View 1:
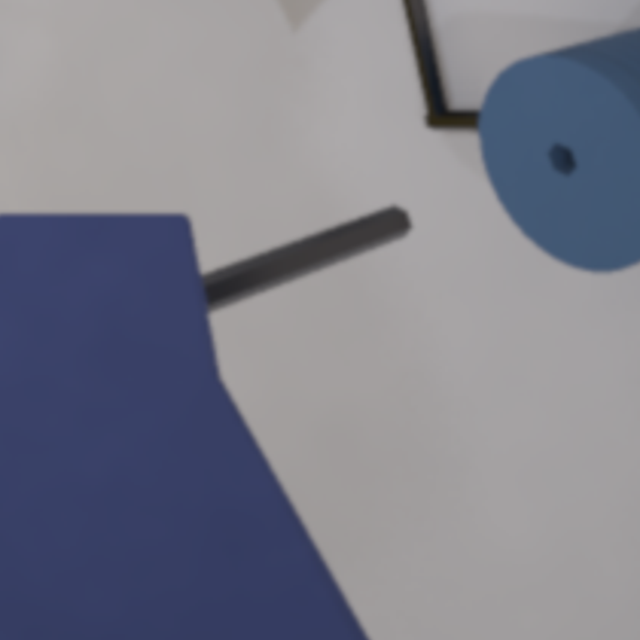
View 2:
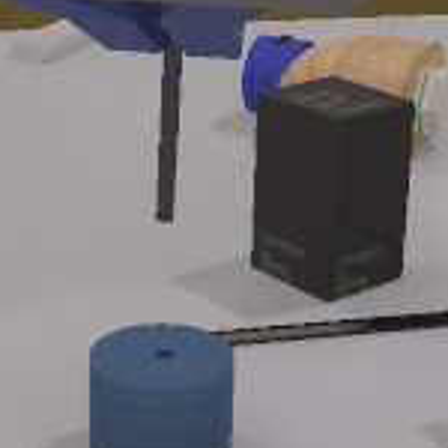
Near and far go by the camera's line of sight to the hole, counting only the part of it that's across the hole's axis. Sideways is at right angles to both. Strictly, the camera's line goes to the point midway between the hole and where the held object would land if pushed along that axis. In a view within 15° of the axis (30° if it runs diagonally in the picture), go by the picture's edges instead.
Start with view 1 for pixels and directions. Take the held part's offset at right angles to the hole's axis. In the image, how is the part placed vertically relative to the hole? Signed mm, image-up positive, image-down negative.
-1 mm
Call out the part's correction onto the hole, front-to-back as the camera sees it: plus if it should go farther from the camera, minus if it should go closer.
+1 mm
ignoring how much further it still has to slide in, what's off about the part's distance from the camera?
it's too close
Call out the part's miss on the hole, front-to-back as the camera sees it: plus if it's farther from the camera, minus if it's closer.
-1 mm
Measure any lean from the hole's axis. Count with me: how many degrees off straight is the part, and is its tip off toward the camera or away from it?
5.6 degrees, away from the camera.
